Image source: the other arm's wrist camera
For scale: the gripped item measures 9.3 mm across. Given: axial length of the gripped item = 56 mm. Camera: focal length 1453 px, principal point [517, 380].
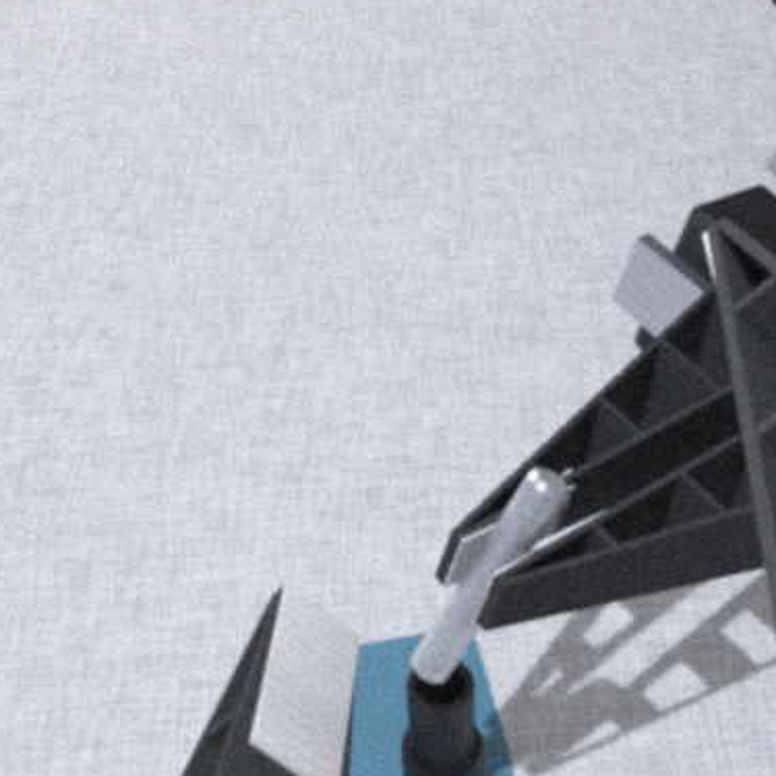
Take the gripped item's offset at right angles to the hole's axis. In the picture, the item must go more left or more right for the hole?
More right
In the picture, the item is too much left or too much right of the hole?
Too much left
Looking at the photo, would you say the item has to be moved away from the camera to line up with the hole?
Yes
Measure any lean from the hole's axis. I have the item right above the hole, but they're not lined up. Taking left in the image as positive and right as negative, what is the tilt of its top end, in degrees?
-28°
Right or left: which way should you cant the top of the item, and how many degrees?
Left, 28 degrees
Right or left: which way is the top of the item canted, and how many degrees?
Right, 28 degrees
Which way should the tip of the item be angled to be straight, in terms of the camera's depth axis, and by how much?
Away from the camera, 13°
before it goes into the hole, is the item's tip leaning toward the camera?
yes
